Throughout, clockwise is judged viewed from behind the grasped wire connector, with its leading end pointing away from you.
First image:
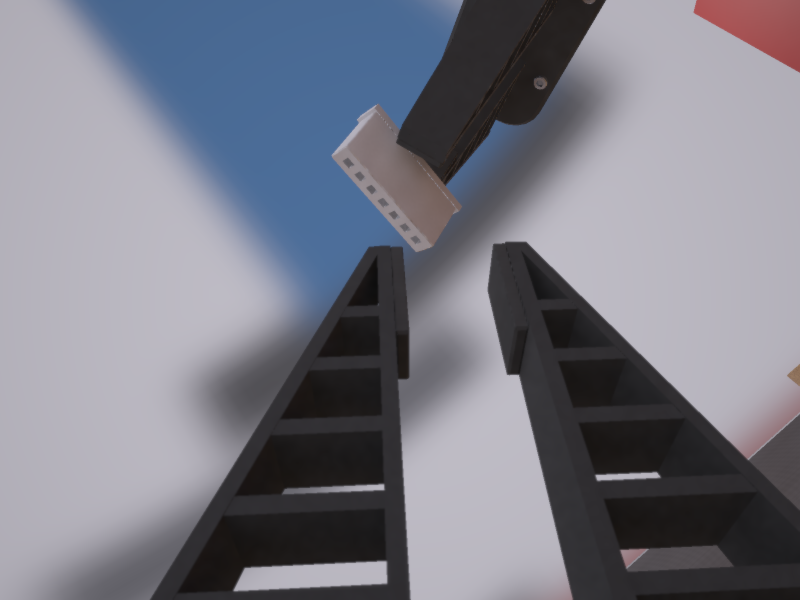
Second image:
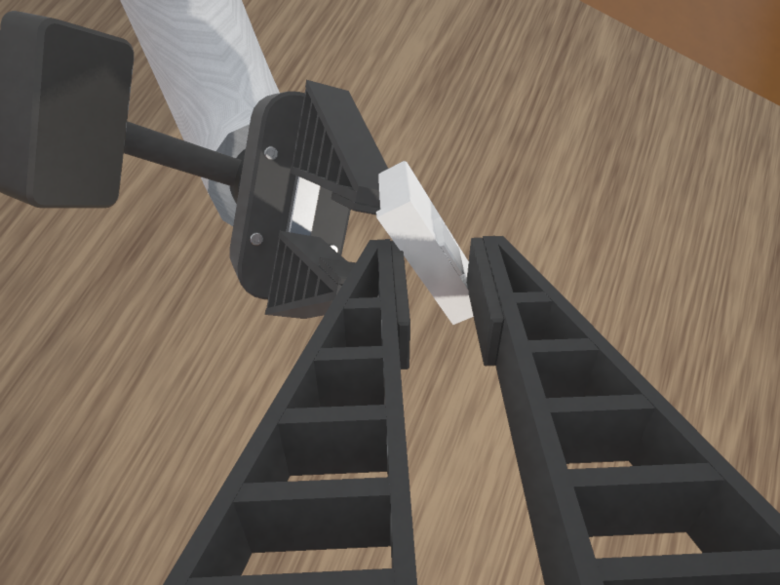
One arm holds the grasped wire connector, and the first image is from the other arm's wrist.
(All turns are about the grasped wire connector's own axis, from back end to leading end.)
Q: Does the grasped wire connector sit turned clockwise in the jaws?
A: no
